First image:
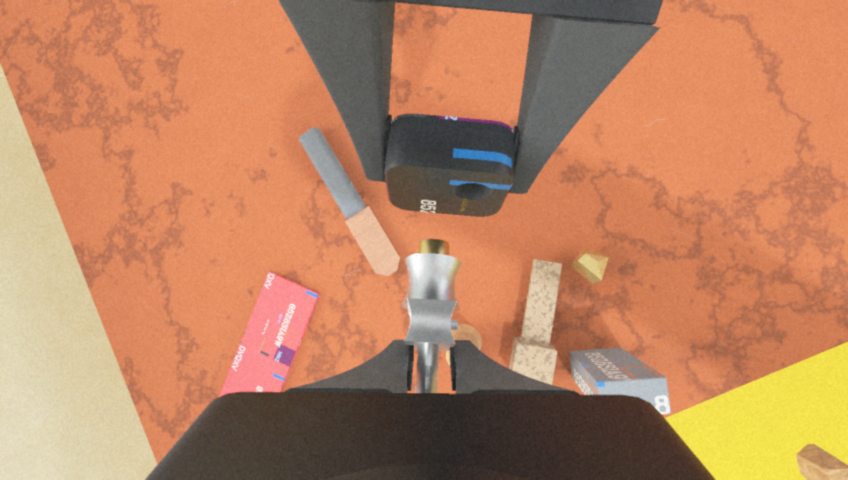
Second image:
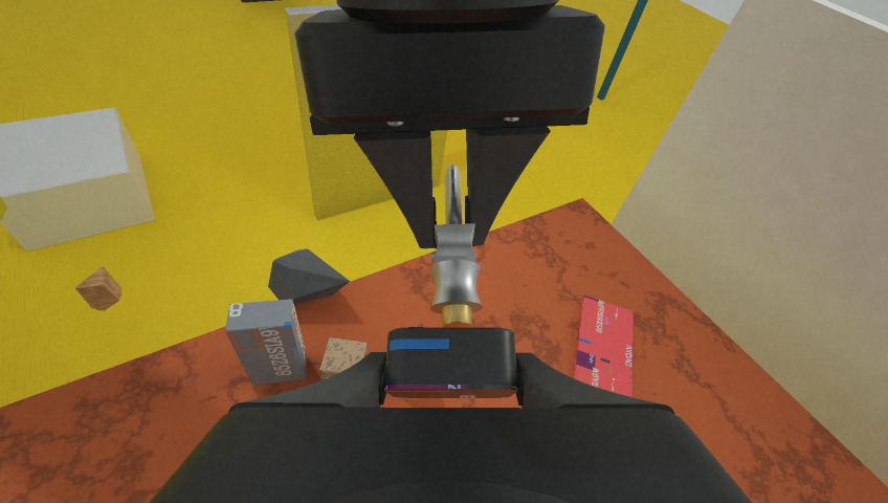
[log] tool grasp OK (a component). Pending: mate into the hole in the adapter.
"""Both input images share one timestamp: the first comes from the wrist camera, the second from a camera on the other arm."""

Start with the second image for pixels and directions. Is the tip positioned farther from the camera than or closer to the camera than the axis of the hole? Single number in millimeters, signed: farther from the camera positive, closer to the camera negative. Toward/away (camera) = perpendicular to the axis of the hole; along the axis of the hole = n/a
23.7
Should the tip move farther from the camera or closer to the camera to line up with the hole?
closer
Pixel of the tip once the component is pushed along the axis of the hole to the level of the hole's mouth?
(457, 350)
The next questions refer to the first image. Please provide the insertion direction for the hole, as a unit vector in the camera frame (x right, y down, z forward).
[0.08, -0.94, 0.33]
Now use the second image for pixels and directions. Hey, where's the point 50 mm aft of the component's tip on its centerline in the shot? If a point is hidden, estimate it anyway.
(453, 202)
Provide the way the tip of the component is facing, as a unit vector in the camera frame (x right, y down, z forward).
[0.02, 0.92, -0.39]
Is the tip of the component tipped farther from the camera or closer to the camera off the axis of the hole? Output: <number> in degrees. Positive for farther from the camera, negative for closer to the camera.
0
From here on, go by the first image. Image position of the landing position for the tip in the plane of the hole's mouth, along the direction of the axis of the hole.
(436, 220)
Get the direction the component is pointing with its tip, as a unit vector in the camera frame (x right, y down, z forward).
[0.06, -0.94, 0.33]
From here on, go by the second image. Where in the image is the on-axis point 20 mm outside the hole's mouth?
(427, 273)
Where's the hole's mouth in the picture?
(426, 336)
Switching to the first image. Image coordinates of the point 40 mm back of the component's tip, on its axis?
(427, 366)
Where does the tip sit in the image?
(434, 243)
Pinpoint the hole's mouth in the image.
(472, 191)
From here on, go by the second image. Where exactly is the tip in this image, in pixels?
(457, 326)
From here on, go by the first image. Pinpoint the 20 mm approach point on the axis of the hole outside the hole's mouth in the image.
(468, 257)
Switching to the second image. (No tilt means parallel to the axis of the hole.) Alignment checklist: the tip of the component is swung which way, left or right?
right
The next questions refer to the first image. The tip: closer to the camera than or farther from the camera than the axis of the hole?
farther
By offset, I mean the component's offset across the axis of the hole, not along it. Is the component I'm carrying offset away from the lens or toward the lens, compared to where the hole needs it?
It's offset away from the lens.
